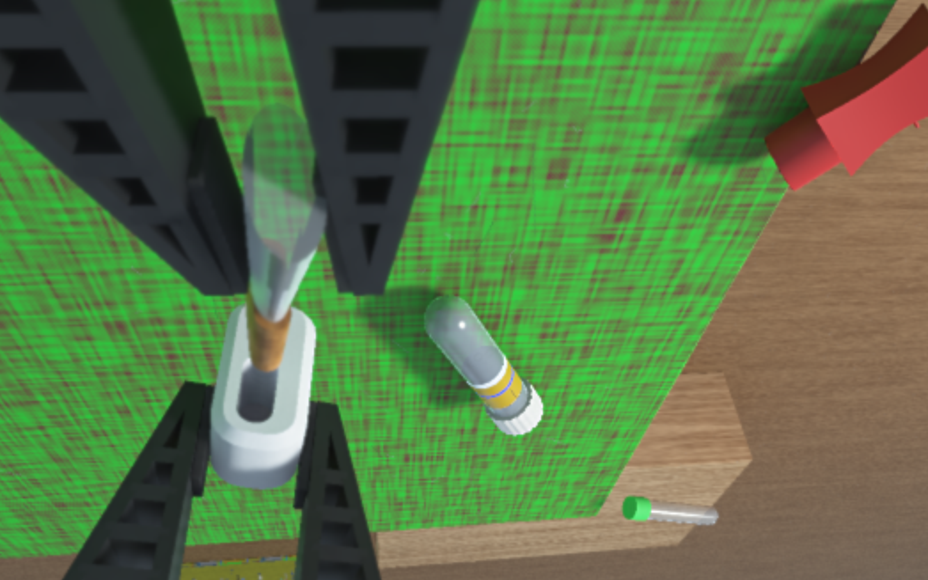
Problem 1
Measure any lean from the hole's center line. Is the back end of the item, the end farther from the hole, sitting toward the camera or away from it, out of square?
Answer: Toward the camera

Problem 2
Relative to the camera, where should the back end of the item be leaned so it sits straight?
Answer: Away from the camera

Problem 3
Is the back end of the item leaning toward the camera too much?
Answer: Yes

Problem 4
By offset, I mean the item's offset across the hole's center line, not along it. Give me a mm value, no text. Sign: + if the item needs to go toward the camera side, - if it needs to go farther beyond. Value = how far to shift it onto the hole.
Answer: -1.9

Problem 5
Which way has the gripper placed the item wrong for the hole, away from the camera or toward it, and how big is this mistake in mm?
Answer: Toward the camera, 1.9 mm.

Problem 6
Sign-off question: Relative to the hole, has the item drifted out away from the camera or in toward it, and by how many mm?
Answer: In toward the camera, 1.9 mm

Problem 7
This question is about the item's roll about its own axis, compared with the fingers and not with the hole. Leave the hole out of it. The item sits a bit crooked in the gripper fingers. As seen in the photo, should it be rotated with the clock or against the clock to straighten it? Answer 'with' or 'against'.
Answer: with

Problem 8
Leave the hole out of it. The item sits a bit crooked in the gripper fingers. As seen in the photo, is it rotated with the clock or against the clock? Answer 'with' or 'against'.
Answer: against

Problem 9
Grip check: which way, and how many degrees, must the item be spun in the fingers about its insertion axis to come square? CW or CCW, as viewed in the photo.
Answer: CW 7°

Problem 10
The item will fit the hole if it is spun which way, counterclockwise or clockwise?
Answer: clockwise
